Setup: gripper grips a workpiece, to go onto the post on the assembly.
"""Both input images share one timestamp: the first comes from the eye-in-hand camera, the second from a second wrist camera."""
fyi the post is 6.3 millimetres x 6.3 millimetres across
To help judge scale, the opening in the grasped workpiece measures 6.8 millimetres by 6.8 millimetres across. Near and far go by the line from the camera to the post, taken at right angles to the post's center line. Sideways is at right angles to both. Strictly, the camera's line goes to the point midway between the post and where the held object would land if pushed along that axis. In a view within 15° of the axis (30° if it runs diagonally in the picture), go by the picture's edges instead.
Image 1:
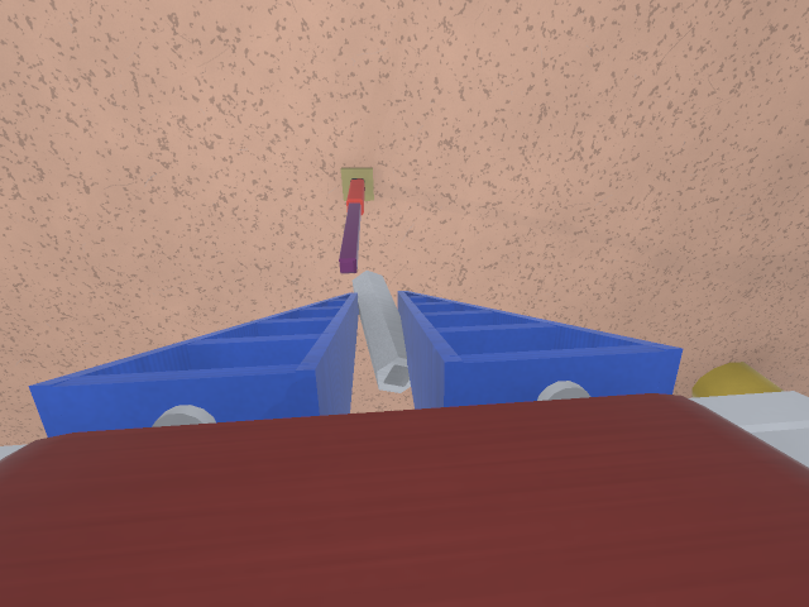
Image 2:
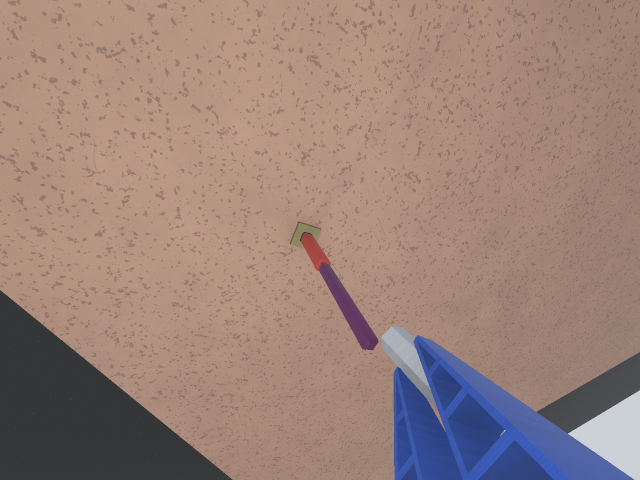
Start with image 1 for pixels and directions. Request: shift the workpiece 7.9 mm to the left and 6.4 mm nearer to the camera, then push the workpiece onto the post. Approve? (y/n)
No. Swing the workpiece's rear end 10° to the left, pivoting on its leading end. Roll it 28° anticlockwise, as seen from its rear end. Then make that move, and slide it straight on.
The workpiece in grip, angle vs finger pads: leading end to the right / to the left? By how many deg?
left, 10°
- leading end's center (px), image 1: (368, 285)
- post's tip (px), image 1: (348, 267)
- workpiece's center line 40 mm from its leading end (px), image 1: (392, 354)
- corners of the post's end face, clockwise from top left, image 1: (340, 261), (354, 260), (355, 273), (341, 273)
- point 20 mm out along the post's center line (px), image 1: (344, 296)
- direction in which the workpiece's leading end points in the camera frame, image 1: [-0.26, -0.53, 0.81]
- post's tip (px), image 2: (371, 346)
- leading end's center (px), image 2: (392, 337)
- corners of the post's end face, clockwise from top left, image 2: (369, 341), (378, 342), (373, 351), (364, 350)
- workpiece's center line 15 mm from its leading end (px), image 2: (415, 360)
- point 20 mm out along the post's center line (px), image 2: (396, 387)
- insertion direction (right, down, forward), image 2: [-0.28, -0.40, 0.87]
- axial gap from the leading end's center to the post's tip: 1.1 mm
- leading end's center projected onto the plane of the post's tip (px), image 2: (391, 336)
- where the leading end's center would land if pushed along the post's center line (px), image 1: (368, 283)
